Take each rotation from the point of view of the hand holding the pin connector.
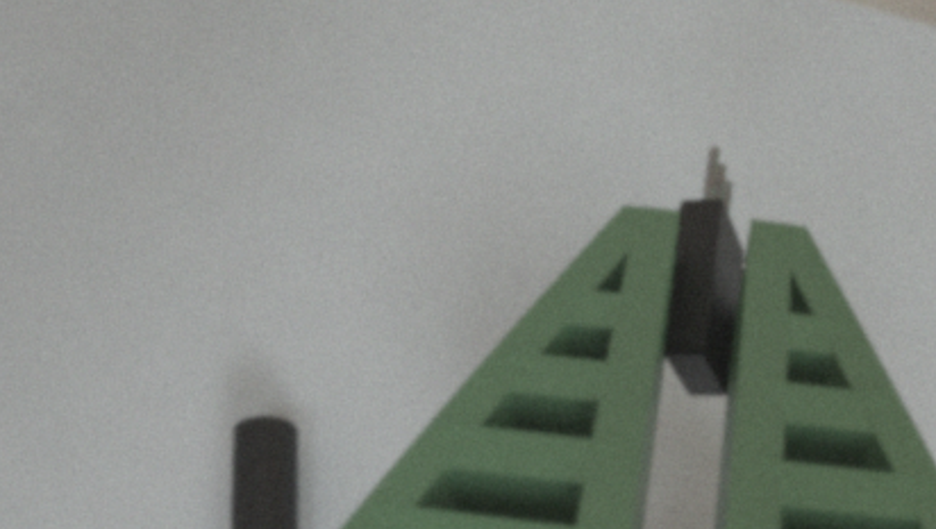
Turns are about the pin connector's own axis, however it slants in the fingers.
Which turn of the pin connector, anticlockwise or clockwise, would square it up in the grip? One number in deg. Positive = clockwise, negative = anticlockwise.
17
